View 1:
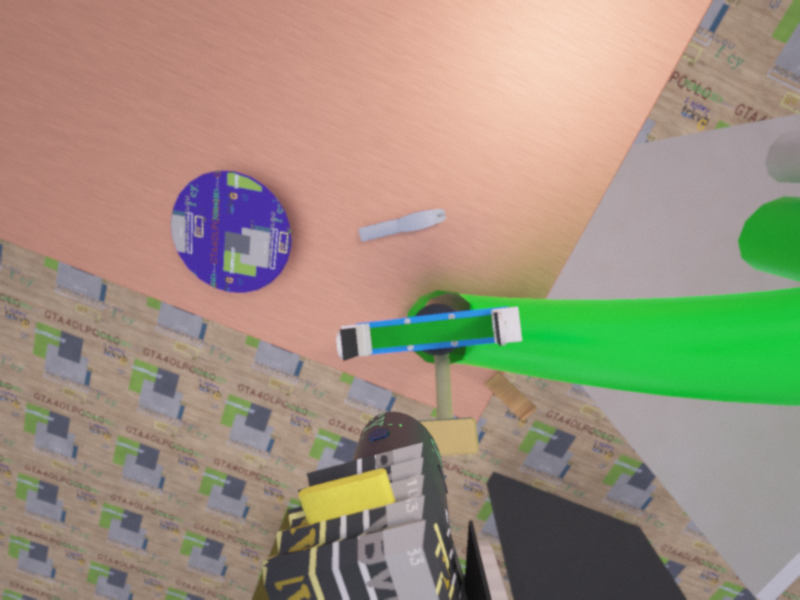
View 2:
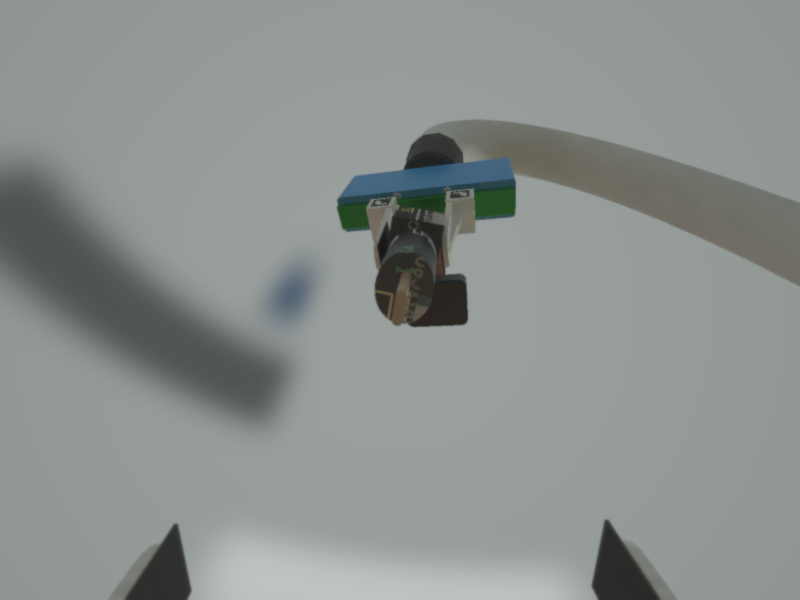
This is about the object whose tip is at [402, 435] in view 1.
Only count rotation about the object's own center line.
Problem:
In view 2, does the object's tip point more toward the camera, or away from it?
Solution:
toward

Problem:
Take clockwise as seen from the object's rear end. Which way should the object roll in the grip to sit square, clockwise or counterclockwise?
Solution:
clockwise

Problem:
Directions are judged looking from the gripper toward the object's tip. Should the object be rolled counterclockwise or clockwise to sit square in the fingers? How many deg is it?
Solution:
clockwise, 17 degrees

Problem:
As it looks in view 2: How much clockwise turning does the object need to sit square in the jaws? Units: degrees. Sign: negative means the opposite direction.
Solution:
-17
